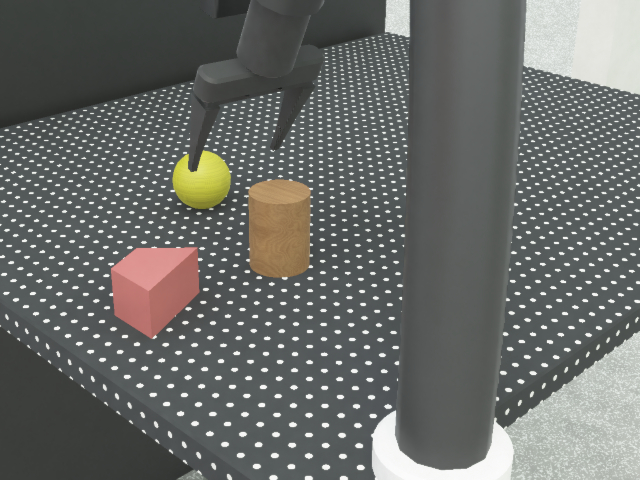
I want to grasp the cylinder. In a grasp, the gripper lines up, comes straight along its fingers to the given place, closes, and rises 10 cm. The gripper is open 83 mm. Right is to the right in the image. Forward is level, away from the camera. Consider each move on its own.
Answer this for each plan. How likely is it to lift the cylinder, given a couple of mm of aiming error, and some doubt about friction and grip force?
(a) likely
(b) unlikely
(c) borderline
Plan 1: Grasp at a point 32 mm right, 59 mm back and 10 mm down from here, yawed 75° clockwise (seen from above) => b
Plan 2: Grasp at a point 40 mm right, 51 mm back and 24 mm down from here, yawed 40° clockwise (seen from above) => a
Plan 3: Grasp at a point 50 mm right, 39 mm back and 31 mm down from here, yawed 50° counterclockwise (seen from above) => a
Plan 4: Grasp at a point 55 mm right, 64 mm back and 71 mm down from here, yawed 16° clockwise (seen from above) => b
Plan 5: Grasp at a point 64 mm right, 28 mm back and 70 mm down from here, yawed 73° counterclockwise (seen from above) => b
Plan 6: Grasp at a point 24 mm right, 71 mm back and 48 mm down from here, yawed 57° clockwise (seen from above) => b
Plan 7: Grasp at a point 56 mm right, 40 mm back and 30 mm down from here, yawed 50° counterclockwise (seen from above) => c
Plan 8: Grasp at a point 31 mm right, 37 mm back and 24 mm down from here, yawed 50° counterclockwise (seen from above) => a
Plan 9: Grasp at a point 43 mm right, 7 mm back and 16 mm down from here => b
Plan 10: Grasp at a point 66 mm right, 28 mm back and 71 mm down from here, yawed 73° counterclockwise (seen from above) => b
